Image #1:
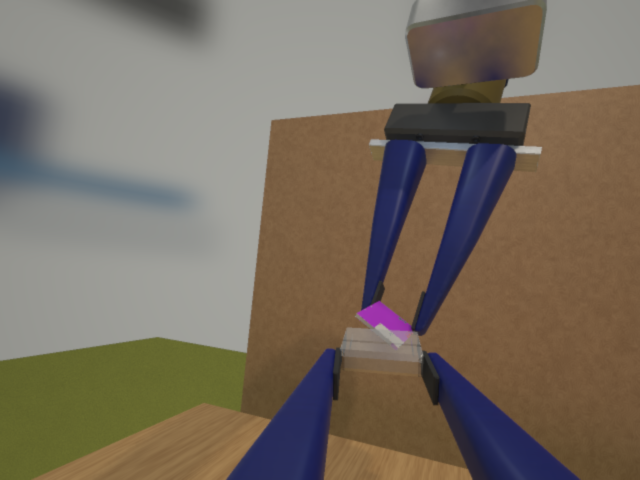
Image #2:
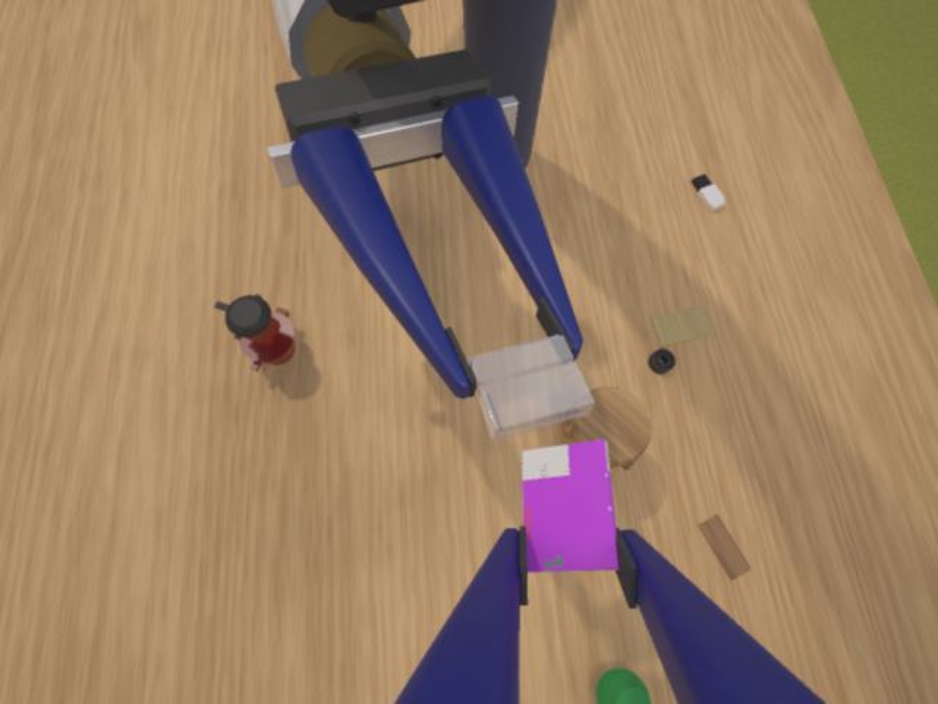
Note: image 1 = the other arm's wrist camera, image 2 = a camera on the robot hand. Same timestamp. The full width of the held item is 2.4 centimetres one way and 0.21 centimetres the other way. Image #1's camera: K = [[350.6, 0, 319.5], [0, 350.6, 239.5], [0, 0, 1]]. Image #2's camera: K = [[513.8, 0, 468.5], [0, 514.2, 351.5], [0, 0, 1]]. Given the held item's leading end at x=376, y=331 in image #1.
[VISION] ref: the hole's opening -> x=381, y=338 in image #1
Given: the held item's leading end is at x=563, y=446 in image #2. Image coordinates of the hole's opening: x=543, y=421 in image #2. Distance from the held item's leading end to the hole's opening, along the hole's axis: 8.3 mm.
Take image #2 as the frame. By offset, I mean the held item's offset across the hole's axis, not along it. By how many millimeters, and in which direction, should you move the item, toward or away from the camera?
0.7 mm toward the camera
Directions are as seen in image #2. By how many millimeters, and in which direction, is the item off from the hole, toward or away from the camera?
0.7 mm away from the camera
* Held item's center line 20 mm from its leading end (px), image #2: x=567, y=520
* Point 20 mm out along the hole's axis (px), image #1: x=381, y=323
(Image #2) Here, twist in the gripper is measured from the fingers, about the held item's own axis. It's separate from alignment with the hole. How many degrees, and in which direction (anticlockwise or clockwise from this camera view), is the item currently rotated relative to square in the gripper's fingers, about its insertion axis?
24°, anticlockwise
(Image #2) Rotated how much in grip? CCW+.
+24°
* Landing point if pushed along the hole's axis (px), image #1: x=375, y=338
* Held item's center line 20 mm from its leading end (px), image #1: x=389, y=321
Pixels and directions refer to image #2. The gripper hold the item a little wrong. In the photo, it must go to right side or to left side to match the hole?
Left side
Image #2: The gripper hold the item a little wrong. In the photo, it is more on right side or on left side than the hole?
Right side
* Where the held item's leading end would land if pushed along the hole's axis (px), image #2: x=551, y=419
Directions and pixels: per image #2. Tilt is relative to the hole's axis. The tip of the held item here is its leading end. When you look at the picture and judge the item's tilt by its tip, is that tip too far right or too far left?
The tip is too far right.
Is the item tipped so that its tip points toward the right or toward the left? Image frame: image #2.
Its tip points toward the right.
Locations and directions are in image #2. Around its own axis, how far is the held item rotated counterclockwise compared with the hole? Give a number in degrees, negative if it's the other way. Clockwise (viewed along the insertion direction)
32
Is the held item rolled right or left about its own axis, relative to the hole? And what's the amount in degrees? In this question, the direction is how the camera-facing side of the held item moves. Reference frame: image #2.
32° left
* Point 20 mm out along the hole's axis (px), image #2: x=571, y=488
